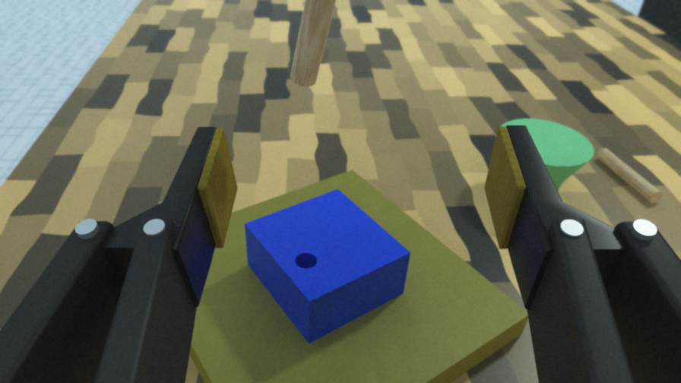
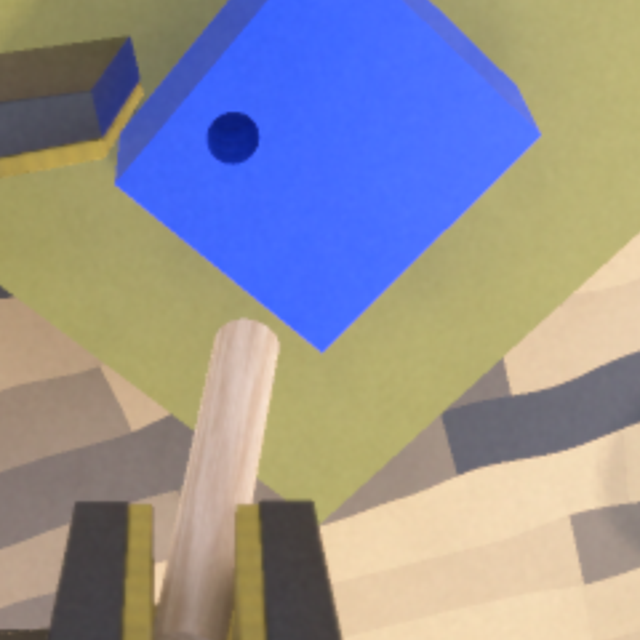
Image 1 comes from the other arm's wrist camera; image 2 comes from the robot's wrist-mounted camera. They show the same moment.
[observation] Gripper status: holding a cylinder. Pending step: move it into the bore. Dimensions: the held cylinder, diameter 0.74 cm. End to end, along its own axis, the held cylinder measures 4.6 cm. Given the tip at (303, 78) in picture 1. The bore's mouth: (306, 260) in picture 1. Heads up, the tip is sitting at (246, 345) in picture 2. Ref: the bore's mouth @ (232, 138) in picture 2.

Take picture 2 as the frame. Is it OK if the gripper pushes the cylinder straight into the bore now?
Not yet. Swing the cylinder's tail end 10° right and 13° closer to the camera, pivoting on its tip. Move the cylinder 2 mm farther from the camera. Then slide it straight in.
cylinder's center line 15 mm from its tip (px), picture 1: (313, 31)
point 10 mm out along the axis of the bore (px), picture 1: (306, 239)
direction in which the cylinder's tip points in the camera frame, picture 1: [-0.23, 0.65, 0.72]
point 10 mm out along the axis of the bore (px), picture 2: (234, 163)
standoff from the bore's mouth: 70 mm
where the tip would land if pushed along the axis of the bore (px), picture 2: (233, 127)
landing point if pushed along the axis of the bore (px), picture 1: (301, 259)
